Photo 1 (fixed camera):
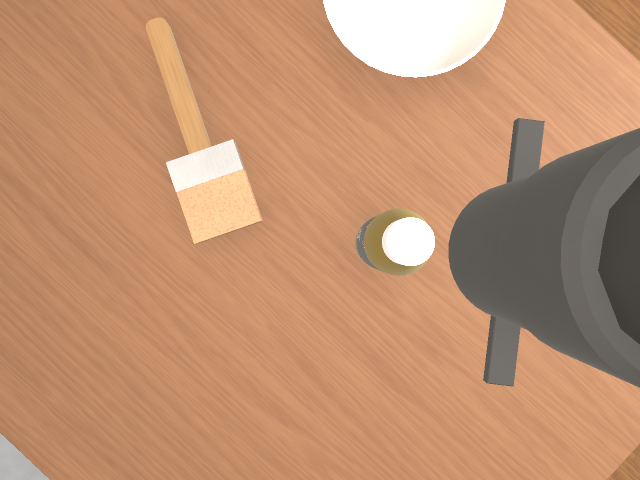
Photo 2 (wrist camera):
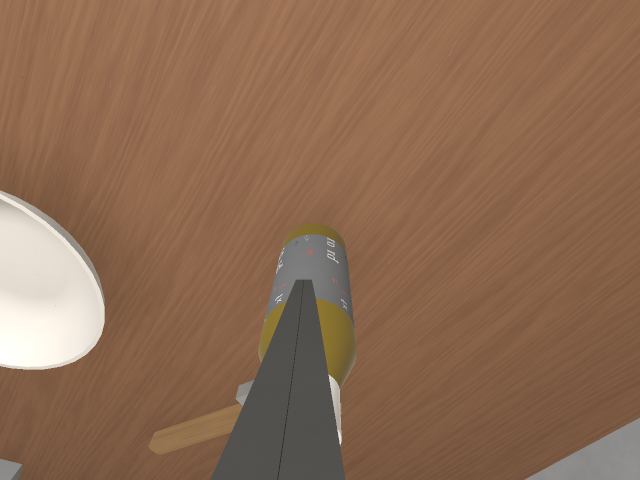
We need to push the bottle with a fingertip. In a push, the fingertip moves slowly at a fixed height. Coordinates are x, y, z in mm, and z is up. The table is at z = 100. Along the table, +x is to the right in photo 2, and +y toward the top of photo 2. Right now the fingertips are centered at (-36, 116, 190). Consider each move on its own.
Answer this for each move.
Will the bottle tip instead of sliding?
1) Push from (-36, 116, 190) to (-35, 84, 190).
Yes.
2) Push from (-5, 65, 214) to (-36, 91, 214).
Yes.
